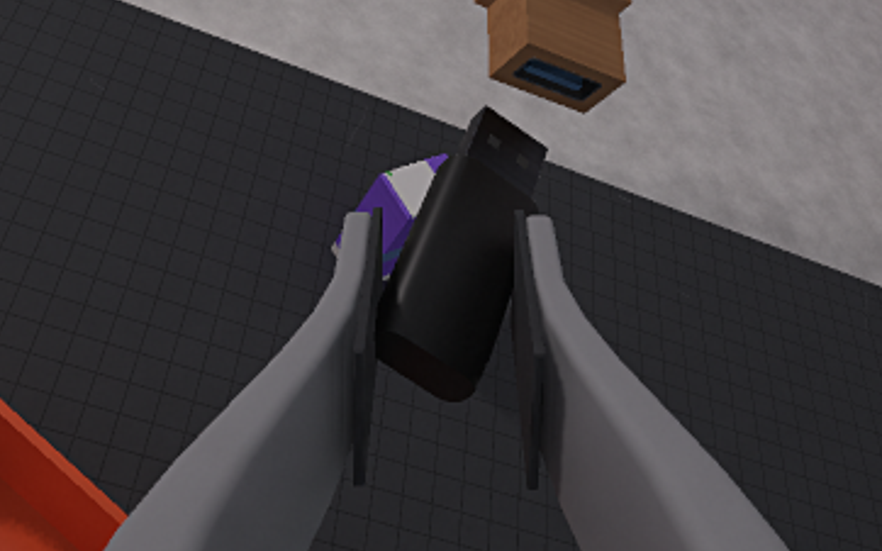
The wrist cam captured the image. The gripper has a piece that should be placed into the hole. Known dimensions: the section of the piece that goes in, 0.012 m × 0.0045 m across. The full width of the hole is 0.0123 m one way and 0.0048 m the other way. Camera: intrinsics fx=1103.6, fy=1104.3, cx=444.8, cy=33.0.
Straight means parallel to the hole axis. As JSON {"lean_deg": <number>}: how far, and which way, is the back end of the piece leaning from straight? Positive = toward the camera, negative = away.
{"lean_deg": 13}
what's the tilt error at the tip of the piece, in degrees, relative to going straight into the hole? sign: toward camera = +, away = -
-13°
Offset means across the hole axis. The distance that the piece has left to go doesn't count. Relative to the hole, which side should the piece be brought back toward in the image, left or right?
Right
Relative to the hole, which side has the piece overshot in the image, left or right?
Left
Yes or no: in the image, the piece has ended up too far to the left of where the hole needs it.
Yes
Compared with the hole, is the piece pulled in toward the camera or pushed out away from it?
Pushed out
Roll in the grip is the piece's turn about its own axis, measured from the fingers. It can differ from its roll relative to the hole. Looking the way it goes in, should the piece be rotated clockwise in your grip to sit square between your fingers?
No
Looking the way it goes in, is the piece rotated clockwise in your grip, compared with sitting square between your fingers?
Yes
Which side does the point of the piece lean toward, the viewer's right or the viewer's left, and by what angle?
The viewer's right, 16°
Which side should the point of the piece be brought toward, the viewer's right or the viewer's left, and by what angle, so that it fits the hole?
The viewer's left, 16°
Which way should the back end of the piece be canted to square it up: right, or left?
It should be canted right.
